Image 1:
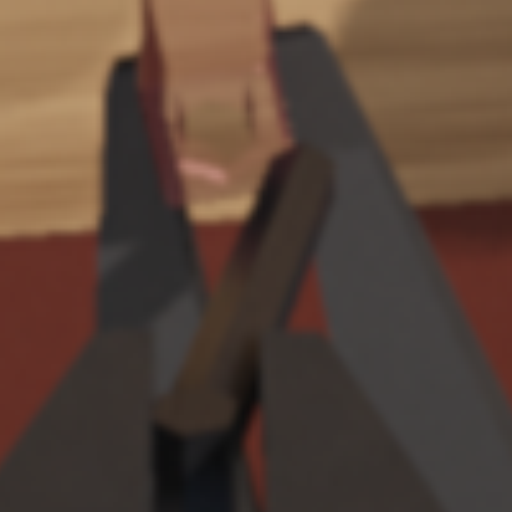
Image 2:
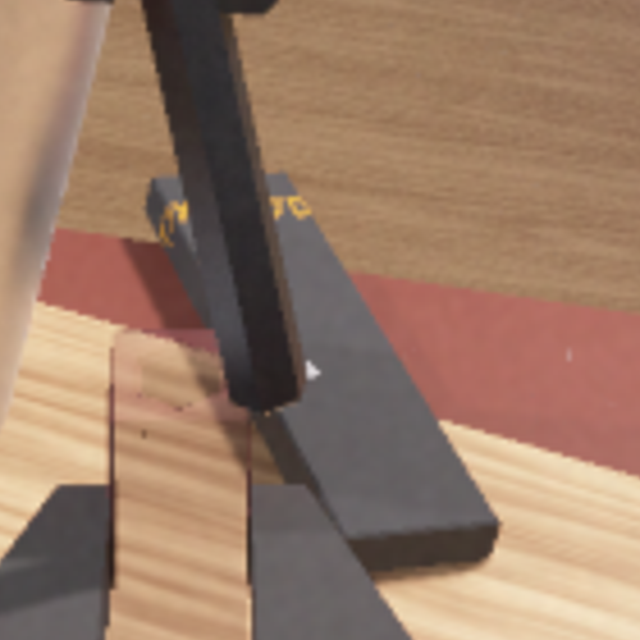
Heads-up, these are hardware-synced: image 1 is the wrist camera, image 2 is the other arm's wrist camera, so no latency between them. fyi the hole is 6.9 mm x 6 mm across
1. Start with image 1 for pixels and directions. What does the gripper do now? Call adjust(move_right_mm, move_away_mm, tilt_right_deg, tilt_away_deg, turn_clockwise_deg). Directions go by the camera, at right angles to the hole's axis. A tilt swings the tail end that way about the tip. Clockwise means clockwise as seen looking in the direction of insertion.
adjust(-7.3, -2.9, 12, 5, -10)
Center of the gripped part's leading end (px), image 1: (304, 173)
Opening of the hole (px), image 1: (215, 139)
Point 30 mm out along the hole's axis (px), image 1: (218, 349)
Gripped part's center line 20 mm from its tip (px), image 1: (259, 288)
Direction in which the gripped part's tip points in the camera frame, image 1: [0.20, -0.31, 0.93]
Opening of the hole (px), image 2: (180, 374)
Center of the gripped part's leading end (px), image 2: (270, 394)
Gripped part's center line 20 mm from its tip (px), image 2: (218, 157)
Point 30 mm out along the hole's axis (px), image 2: (178, 33)
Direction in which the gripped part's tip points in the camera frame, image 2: [0.19, 0.91, 0.36]
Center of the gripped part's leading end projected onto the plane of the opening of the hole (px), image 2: (269, 407)
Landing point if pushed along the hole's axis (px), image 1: (304, 165)
